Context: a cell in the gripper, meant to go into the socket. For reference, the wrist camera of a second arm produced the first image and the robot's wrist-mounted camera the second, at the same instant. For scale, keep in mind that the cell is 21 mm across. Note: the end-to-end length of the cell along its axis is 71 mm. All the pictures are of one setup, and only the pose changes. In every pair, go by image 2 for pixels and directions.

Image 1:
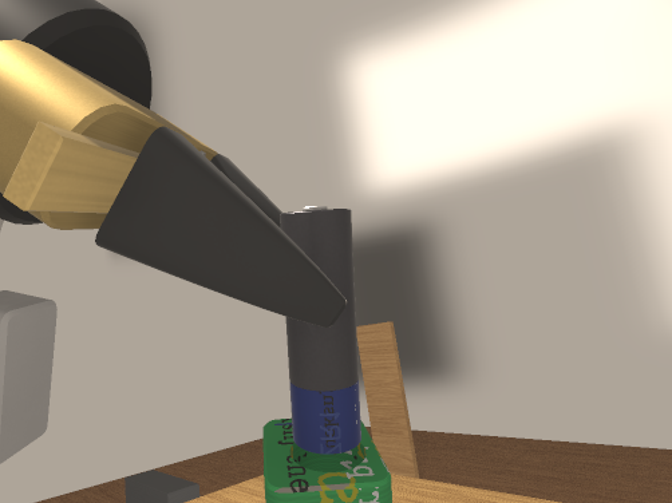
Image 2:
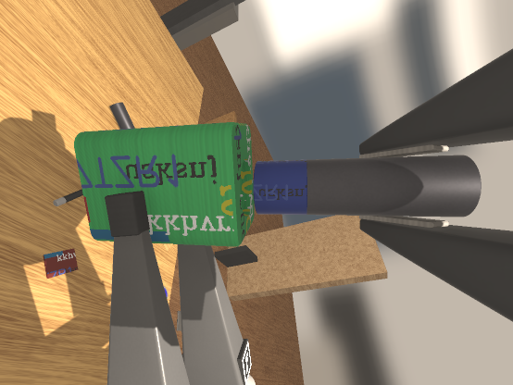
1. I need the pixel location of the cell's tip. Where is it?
(257, 187)

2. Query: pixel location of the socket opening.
(246, 187)

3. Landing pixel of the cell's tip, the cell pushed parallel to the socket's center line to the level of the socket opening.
(246, 187)

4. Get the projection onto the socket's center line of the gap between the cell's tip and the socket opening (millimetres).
4.3

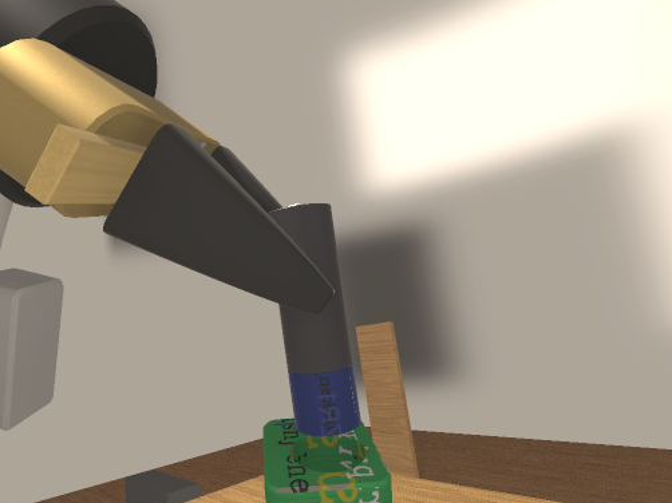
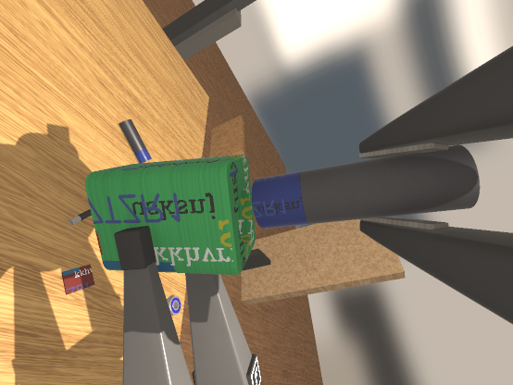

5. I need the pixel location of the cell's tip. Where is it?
(259, 203)

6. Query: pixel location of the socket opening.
(245, 215)

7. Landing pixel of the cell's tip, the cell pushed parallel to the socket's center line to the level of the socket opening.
(245, 204)

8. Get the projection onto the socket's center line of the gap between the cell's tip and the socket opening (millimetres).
6.2

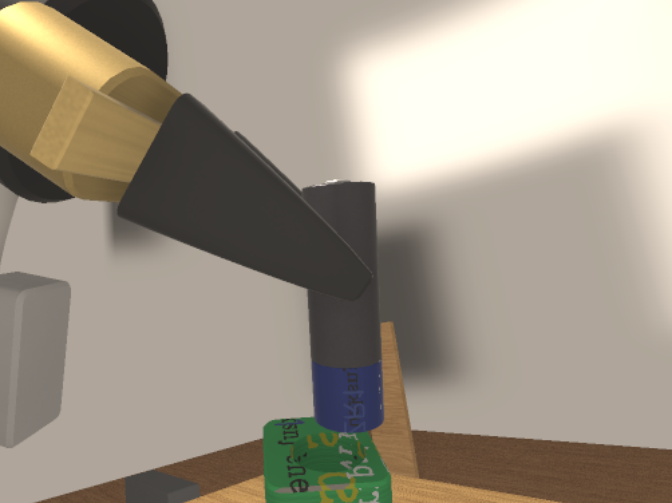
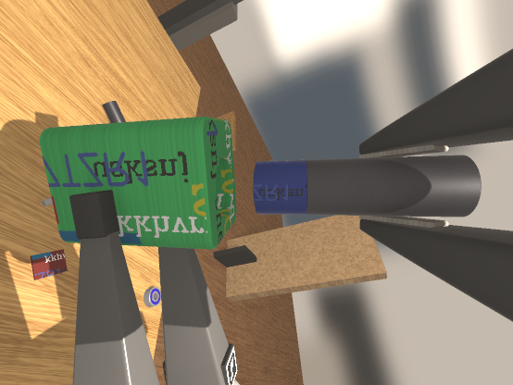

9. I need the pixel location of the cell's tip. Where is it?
(257, 187)

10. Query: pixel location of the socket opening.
(225, 186)

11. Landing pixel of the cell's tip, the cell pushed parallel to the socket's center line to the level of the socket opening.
(230, 187)

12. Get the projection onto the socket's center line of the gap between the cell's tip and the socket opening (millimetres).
11.2
